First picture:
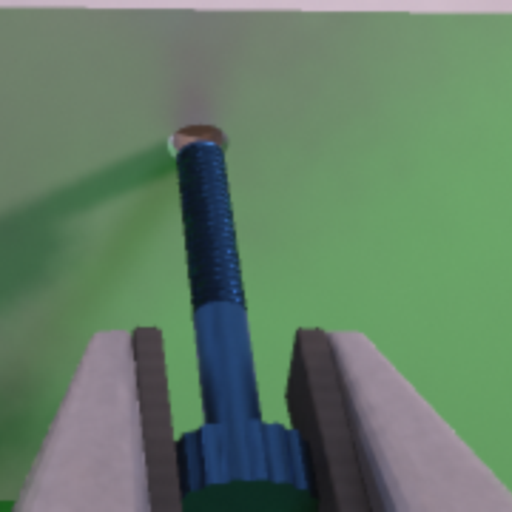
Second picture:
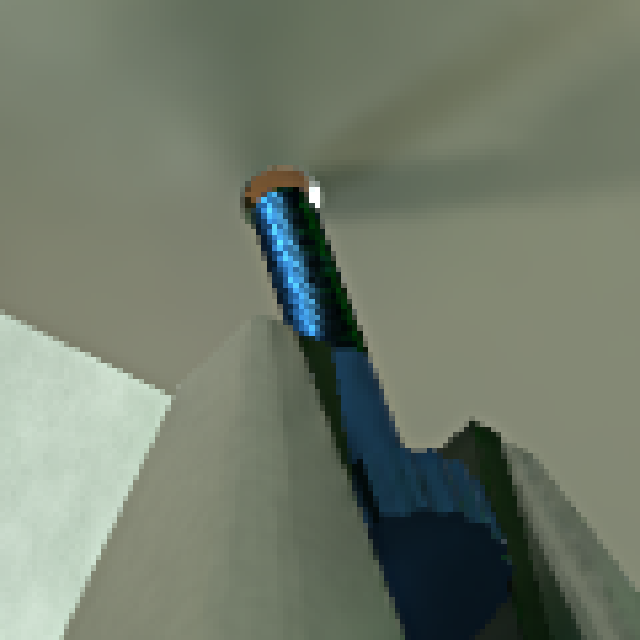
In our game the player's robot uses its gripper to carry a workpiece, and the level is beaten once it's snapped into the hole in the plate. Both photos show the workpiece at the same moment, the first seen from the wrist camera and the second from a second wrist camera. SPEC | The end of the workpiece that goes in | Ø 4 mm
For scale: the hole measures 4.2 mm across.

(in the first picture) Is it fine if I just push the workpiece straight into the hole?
Yes. It's lined up and straight, so guide it straight in.
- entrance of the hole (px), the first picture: x=198, y=144
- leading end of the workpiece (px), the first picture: x=199, y=154
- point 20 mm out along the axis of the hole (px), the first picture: x=227, y=381
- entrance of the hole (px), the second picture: x=280, y=200
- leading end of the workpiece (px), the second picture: x=283, y=211
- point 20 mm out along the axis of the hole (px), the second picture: x=363, y=446
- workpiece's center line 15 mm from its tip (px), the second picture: x=343, y=390
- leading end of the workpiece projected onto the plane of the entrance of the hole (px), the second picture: x=279, y=200
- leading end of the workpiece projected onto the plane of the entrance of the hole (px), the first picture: x=198, y=143
